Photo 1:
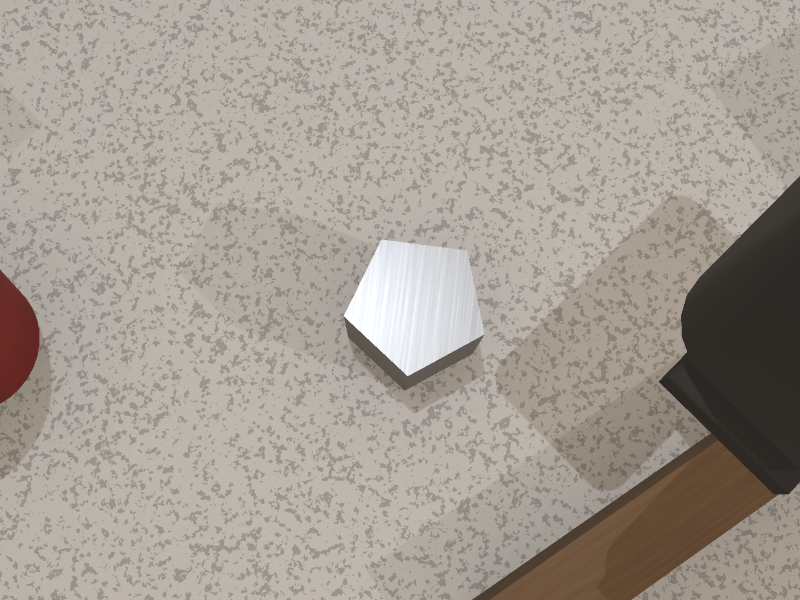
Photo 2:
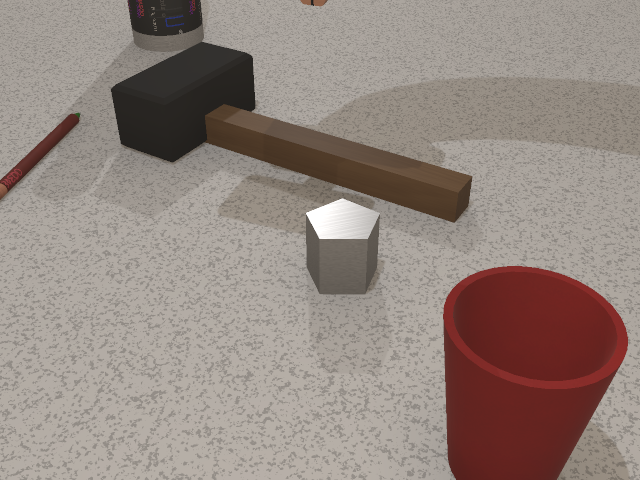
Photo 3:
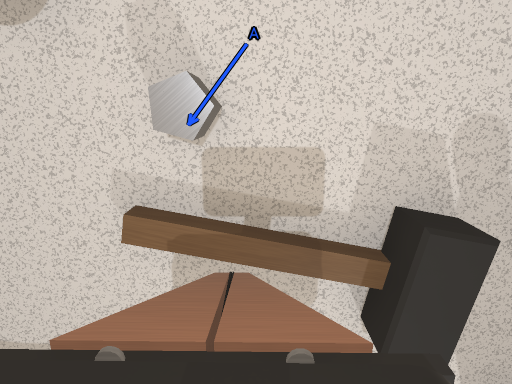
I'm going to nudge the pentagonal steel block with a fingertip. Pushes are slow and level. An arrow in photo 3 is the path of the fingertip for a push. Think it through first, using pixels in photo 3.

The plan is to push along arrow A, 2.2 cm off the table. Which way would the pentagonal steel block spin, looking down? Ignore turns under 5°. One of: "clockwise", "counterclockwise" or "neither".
Center of mass: (186, 107)
Path: (246, 44) to (189, 123)
Looking along the push, its line passes 0.8 cm left of the center of mass.
Pushing on the left turns it clockwise.
Answer: clockwise
